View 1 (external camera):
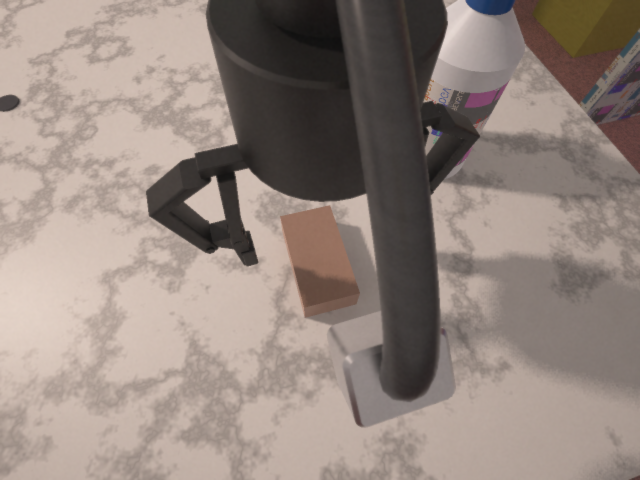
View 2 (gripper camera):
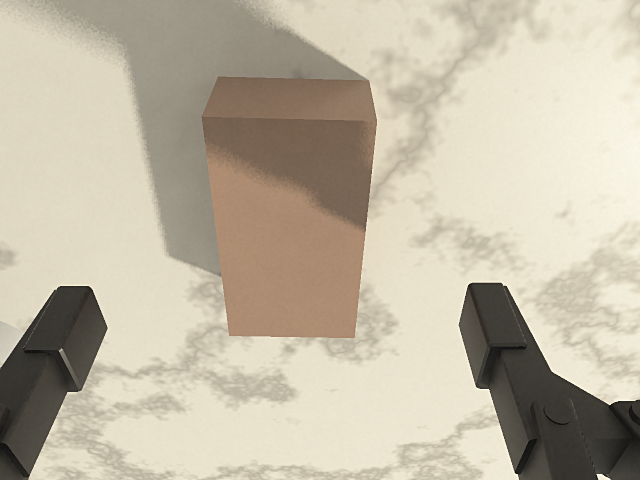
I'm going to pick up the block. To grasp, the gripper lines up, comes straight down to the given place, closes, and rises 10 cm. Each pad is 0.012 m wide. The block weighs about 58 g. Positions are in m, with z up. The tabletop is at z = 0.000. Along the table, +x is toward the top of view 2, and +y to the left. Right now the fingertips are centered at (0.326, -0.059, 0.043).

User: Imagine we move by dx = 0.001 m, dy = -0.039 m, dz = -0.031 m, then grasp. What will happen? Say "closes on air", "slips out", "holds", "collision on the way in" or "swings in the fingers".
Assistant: collision on the way in

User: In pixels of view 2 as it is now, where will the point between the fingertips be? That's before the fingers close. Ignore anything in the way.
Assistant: (426, 221)

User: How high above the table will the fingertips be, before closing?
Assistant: 0.012 m

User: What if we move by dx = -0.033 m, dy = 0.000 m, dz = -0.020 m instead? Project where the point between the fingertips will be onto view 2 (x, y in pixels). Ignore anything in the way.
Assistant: (290, 332)

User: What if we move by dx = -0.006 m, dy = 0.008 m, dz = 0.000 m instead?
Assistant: (249, 322)

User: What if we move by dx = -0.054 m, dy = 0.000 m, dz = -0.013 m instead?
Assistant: (291, 396)

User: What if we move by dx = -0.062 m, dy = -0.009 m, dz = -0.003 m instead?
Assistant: (318, 437)

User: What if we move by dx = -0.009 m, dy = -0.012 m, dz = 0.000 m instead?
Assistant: (331, 331)

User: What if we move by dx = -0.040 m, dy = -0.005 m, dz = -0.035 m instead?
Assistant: (307, 313)

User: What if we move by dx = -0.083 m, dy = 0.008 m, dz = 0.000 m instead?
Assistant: (269, 479)
